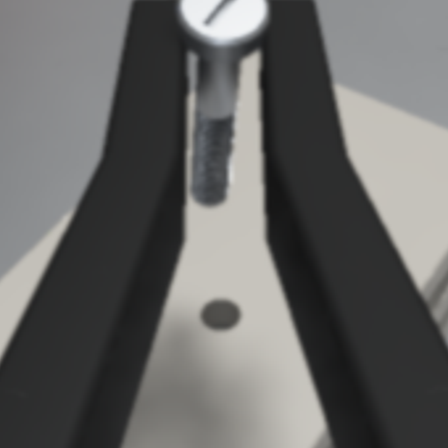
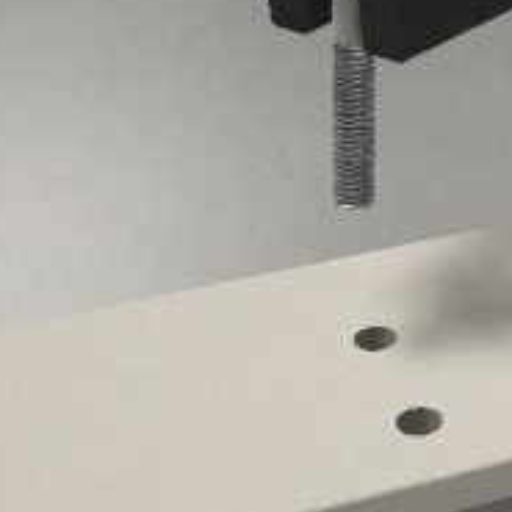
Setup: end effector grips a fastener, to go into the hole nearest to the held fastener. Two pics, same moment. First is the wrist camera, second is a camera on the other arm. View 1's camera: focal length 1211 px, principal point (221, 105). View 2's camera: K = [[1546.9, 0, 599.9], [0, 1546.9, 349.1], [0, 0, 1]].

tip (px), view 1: (209, 191)
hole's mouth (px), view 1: (220, 314)
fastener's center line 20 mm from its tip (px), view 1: (215, 114)
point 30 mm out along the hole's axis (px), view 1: (219, 185)
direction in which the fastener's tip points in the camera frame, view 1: [-0.05, 0.59, 0.80]
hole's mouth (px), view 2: (375, 338)
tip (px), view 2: (353, 203)
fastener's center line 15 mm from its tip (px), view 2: (353, 98)
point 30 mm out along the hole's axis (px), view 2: (357, 162)
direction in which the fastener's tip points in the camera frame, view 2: [-0.06, 0.92, 0.40]
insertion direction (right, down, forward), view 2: [0.00, 0.82, 0.57]
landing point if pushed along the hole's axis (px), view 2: (369, 351)
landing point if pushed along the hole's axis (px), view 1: (211, 299)

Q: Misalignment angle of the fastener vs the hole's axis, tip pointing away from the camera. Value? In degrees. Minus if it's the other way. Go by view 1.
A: 12

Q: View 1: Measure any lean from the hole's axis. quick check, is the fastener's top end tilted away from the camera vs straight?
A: no

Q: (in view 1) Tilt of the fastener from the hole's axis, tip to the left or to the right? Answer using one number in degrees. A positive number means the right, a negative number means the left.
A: -3

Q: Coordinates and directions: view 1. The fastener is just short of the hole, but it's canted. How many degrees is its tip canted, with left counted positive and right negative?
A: +3°

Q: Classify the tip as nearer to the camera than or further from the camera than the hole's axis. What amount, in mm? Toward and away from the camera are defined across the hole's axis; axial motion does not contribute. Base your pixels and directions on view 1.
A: 3 mm further

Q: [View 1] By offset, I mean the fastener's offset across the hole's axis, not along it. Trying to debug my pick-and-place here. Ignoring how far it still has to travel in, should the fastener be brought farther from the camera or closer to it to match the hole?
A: Closer
